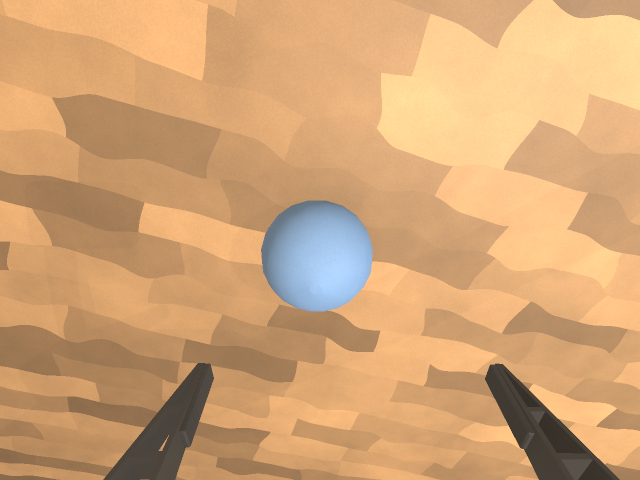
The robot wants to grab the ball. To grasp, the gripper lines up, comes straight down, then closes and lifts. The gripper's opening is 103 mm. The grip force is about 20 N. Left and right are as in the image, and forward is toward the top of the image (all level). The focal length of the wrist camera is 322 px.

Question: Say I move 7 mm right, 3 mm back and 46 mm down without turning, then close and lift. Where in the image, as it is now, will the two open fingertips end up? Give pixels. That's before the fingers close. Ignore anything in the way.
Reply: [254, 299] and [458, 299]

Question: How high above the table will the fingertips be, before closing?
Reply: 33 mm

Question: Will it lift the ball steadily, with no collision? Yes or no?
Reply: No
